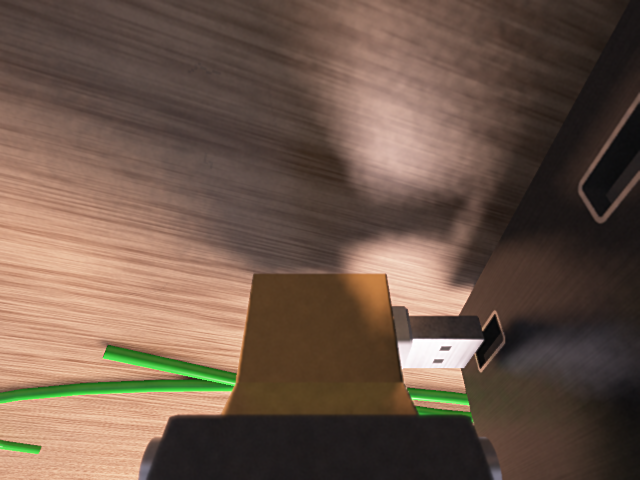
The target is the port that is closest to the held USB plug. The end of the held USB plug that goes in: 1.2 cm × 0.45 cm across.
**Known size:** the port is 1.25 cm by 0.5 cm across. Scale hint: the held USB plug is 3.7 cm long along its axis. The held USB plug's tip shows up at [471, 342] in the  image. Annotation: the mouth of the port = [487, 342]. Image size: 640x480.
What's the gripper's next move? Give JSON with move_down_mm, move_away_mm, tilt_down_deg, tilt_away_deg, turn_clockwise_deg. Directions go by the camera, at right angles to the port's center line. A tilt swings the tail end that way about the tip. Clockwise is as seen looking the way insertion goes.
{"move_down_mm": 0.0, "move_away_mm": 0.0, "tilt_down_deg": 0, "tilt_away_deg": 0, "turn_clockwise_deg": 0}
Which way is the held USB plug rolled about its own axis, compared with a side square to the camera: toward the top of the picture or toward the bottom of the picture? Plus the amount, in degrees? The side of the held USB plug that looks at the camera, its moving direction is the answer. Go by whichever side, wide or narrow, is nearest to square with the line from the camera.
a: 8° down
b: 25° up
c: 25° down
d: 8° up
b
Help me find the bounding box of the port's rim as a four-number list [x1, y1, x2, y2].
[473, 312, 504, 370]
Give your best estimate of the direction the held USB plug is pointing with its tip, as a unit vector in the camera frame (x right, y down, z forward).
[1.00, 0.00, 0.00]
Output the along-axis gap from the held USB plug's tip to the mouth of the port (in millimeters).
3
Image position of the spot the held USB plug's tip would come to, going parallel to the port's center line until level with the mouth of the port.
[487, 342]
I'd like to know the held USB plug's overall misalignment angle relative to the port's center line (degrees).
0
